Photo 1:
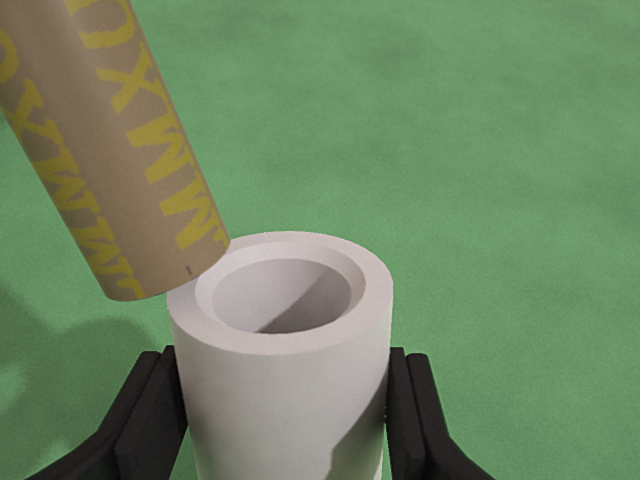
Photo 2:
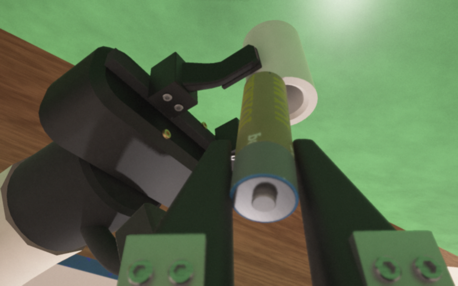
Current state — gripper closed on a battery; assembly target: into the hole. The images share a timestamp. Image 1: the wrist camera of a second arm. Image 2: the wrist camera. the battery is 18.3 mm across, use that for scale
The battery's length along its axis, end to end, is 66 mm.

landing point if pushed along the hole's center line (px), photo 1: [173, 287]
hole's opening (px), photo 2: [282, 104]
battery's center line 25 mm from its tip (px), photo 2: [264, 121]
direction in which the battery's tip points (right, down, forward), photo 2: [0.10, -0.58, 0.81]
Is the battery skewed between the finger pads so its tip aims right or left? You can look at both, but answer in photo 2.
right
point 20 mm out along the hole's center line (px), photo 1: [274, 147]
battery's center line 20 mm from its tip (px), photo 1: [102, 127]
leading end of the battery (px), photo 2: [264, 90]
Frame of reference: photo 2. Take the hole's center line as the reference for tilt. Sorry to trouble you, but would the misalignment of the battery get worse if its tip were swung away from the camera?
Yes
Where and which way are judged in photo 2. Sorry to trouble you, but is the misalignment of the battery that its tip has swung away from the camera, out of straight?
Yes
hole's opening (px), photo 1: [281, 281]
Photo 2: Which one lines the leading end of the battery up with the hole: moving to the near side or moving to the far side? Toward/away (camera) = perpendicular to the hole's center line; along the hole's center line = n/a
far side
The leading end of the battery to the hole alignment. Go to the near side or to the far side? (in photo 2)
far side
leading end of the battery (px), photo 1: [169, 264]
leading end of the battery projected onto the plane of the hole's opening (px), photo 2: [263, 85]
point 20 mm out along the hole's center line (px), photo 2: [289, 136]
